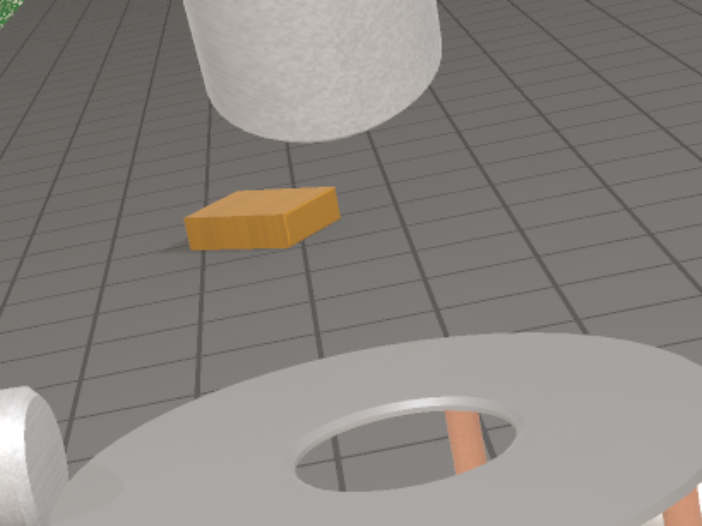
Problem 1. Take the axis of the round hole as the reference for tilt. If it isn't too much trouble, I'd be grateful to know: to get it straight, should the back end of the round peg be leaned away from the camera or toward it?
Away
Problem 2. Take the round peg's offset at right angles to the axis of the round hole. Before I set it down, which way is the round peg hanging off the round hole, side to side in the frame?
Left
